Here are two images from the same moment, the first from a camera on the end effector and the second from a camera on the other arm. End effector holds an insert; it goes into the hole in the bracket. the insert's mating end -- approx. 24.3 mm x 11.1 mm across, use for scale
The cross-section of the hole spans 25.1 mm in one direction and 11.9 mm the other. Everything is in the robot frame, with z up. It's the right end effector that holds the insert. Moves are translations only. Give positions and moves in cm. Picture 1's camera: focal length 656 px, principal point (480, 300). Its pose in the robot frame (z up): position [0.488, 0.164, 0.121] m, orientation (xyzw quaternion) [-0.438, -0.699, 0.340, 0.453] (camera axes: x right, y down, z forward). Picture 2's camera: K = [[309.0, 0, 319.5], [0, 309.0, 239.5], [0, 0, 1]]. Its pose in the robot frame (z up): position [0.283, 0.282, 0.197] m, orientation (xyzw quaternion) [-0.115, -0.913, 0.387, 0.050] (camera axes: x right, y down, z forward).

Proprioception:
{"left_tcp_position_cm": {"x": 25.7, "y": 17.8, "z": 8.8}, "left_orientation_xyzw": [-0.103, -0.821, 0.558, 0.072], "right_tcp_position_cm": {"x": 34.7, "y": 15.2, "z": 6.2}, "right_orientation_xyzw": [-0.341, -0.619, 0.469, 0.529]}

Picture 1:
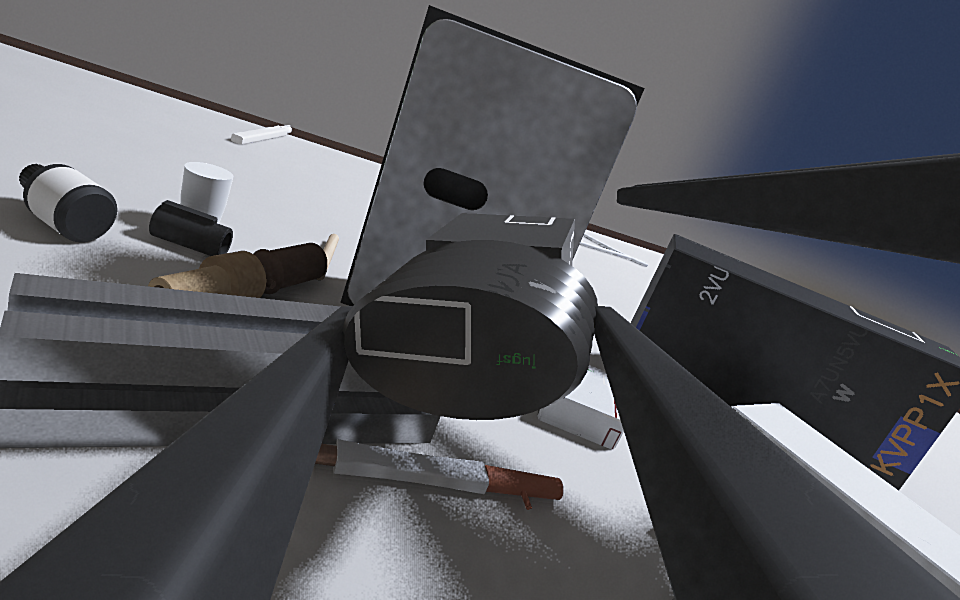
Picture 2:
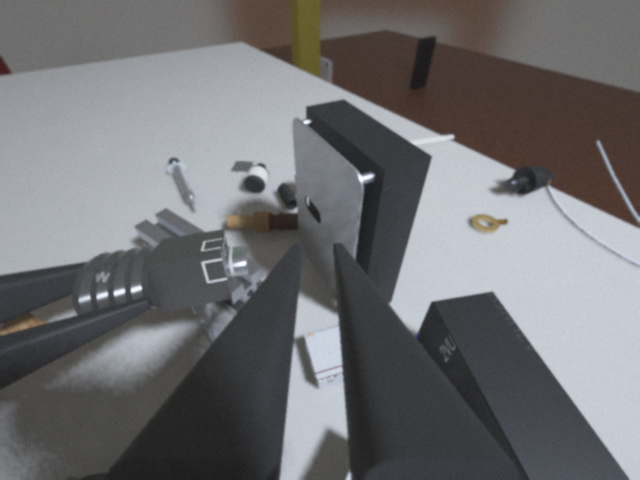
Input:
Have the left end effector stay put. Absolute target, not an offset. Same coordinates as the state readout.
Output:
{"x": 25.7, "y": 17.8, "z": 8.8}
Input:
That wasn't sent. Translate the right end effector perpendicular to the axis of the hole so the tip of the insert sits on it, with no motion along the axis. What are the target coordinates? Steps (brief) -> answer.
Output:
Now at {"x": 34.7, "y": 15.2, "z": 6.2}
Move by {"x": 0.5, "y": -2.3, "z": 0.0}
x: 34.7 + 0.5 = 35.2
y: 15.2 - 2.3 = 12.9
z: 6.2 + 0.0 = 6.2
So: {"x": 35.2, "y": 12.9, "z": 6.2}
